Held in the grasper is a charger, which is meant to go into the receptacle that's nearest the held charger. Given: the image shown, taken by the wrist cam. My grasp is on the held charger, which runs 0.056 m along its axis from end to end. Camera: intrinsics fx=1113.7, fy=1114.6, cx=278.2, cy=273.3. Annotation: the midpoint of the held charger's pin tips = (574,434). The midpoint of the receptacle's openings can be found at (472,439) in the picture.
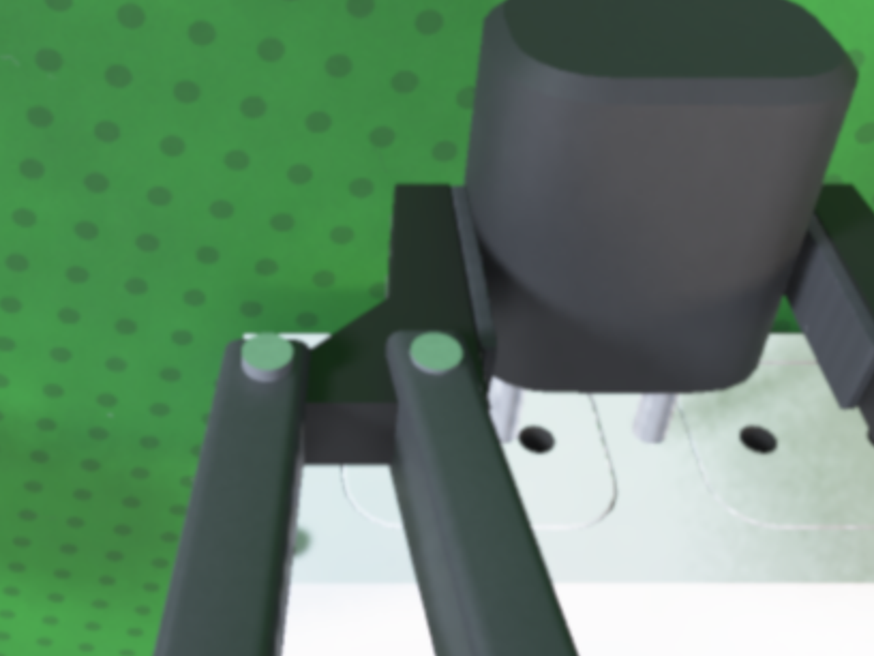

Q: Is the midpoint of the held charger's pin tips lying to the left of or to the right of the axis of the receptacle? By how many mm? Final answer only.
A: Right, 13.1 mm

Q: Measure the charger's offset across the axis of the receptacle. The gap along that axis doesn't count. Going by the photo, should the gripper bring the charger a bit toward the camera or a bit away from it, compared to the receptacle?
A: A bit away from the camera, 10.3 mm.

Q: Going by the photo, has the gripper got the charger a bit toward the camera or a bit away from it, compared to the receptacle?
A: A bit toward the camera, 10.3 mm.

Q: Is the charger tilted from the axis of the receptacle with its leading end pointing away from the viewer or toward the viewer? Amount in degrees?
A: Toward, 5 deg

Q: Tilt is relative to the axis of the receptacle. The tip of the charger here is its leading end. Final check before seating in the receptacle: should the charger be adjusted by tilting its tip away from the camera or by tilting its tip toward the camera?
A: It should be adjusted by tilting its tip 5° away from the camera.

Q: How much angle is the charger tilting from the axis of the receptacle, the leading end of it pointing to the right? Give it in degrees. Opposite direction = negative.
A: 1

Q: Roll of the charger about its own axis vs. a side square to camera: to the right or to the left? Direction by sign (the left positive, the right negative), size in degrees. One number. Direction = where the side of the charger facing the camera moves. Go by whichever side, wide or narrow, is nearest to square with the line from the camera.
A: -21
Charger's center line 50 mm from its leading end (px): (654,82)
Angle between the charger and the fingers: 95 deg
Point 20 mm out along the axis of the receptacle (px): (489,345)
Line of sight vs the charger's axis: 47 deg
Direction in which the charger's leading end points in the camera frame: [0.00, 0.80, 0.60]
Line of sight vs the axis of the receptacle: 40 deg
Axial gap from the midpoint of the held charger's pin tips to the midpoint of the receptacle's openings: 18.0 mm
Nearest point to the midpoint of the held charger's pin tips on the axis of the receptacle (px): (487,355)
